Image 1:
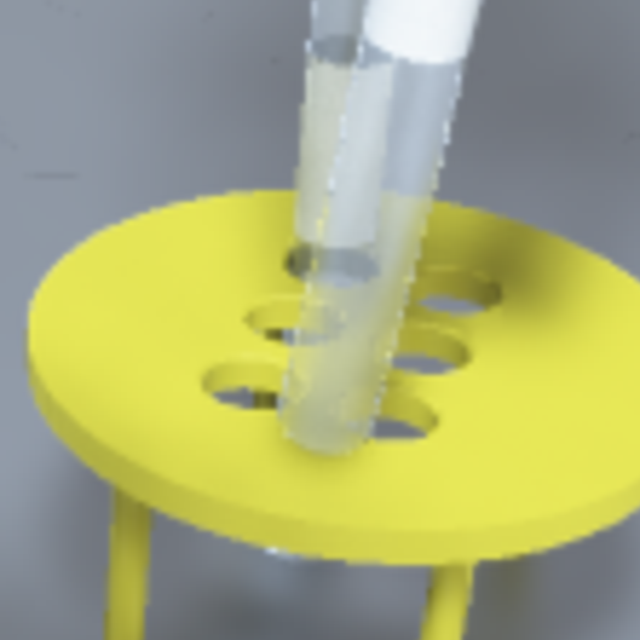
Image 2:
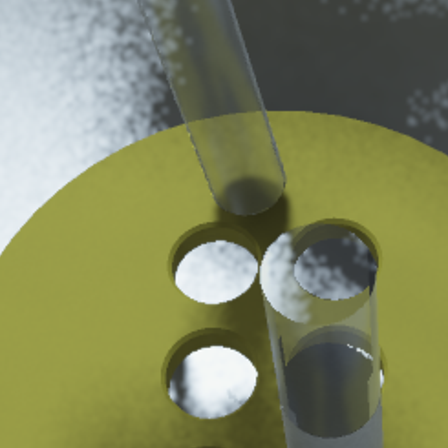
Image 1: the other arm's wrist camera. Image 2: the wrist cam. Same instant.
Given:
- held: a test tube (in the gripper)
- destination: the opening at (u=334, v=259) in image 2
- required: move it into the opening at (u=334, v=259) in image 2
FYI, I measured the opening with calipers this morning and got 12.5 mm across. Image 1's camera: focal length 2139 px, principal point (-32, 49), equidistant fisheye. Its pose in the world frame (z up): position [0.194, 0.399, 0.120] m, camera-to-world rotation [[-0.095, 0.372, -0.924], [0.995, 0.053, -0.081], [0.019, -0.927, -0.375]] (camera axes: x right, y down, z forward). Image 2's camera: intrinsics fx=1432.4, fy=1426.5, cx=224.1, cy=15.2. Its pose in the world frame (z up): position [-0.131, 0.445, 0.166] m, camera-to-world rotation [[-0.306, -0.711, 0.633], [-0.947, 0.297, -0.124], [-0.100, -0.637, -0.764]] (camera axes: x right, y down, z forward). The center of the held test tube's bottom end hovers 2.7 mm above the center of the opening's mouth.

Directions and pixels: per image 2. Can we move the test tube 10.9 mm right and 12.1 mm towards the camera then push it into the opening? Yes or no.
No. Swing the test tube's top 7° right and 5° towards the camera, pivoting on its bottom. Then make that move, and slide it straight in.
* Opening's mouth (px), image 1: (252, 380)
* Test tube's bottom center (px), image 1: (323, 427)
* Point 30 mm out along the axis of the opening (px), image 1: (272, 158)
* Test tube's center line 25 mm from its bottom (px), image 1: (366, 249)
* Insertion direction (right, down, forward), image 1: [-0.02, 0.93, 0.37]
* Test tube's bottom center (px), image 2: (250, 187)
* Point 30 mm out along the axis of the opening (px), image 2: (324, 139)
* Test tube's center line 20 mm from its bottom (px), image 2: (219, 100)
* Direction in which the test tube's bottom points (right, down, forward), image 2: [0.22, 0.68, 0.70]
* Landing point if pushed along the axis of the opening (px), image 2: (251, 196)
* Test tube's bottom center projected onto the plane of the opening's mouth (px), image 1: (321, 446)

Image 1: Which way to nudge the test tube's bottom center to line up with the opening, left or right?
Left

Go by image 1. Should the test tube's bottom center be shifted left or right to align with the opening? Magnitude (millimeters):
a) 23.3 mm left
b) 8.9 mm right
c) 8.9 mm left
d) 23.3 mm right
c
